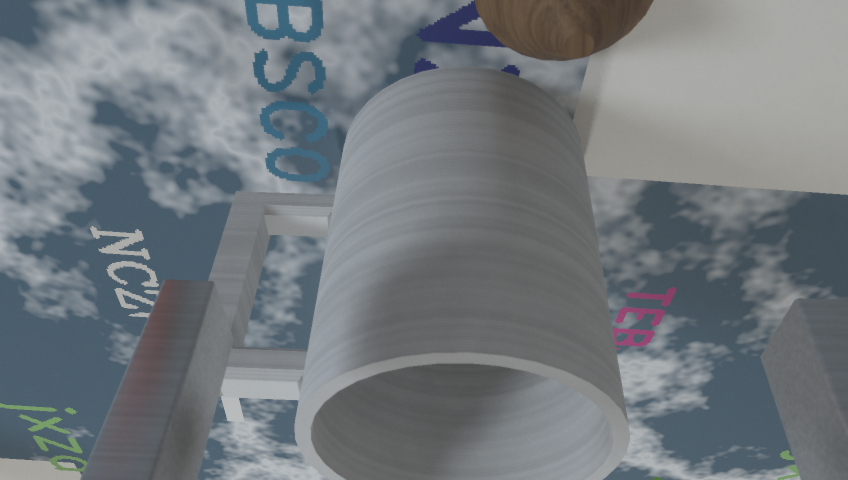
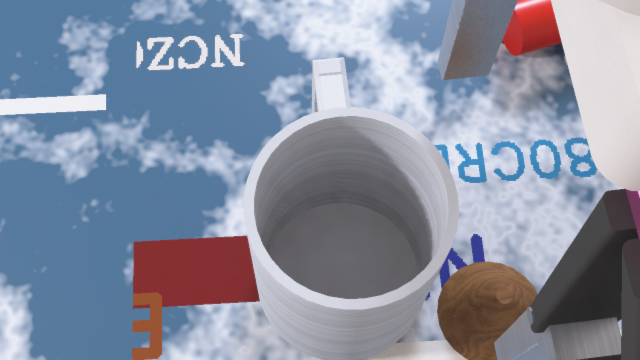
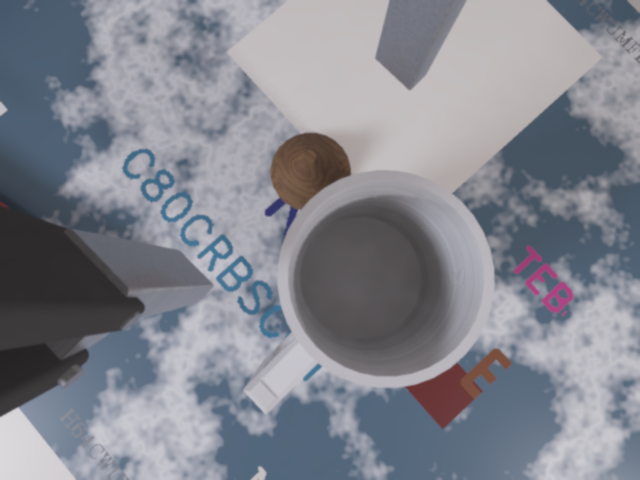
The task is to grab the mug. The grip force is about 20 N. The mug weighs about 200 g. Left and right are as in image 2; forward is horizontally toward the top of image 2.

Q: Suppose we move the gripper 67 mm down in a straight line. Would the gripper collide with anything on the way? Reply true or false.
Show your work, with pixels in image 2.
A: Path of the gripper's tip: [491, 200] to [459, 258]
Height above the table: 92 mm to 26 mm
Nothing is in the way.
Answer: false
